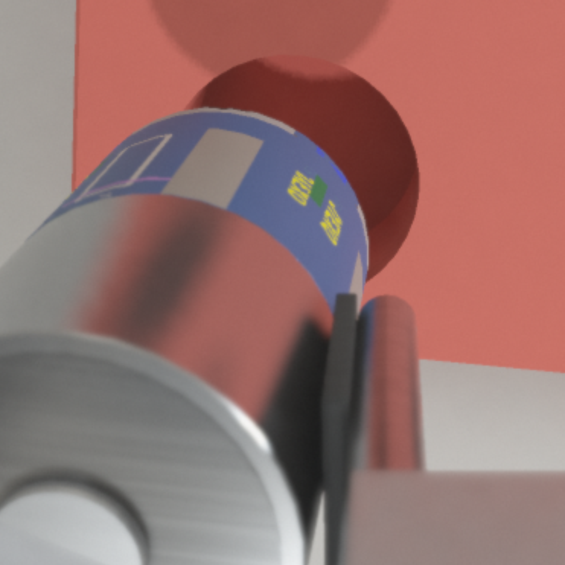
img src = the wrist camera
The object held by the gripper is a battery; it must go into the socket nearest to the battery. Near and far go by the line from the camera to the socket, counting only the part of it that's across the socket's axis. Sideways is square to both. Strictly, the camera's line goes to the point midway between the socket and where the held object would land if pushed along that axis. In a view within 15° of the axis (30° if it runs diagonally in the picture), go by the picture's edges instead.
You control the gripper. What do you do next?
Tilt the battery's back end 4 deg closer to the camera, pivoting on its tip. Shift the battery 4 mm right and 2 mm closer to the camera. Then slide it straight in.
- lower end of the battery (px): [224, 248]
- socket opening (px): [291, 183]
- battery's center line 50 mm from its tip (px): [108, 471]
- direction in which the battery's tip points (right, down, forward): [0.06, -0.35, 0.94]
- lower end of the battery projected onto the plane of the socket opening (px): [255, 185]
